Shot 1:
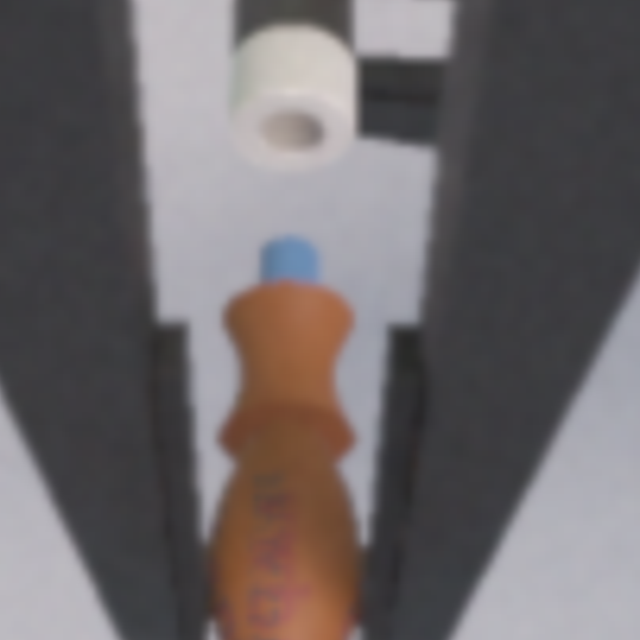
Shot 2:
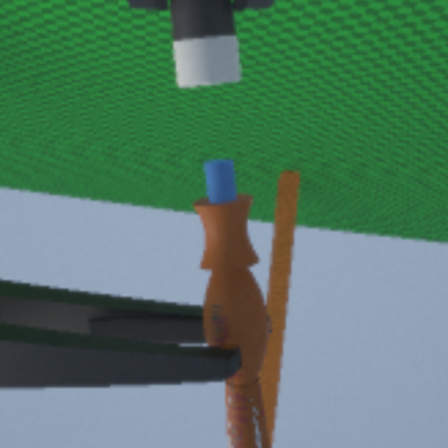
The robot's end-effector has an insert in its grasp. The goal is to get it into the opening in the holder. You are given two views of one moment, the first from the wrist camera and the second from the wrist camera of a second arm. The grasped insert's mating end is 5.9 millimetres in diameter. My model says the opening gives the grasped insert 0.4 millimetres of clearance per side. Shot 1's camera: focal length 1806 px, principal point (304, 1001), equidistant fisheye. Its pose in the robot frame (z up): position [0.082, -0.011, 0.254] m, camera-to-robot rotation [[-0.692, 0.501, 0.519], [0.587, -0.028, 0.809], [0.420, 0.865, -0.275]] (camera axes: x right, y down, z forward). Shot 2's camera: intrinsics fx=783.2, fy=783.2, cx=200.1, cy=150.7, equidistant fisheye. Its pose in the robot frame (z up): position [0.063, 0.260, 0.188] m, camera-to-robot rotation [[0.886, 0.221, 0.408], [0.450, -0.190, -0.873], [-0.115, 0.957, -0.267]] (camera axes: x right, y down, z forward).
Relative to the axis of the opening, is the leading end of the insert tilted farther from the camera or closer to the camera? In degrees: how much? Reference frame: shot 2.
0.0°
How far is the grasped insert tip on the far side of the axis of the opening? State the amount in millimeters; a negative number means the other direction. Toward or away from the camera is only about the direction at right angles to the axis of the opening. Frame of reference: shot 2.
0.0
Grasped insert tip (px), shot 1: (289, 253)
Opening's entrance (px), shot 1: (291, 133)
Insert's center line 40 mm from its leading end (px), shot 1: (284, 619)
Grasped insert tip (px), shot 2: (218, 161)
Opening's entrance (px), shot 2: (209, 83)
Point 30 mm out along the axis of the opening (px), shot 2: (225, 228)
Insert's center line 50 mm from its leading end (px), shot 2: (242, 387)
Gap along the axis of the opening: 15.9 mm
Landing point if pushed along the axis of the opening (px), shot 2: (210, 83)
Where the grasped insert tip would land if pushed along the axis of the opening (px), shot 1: (290, 133)
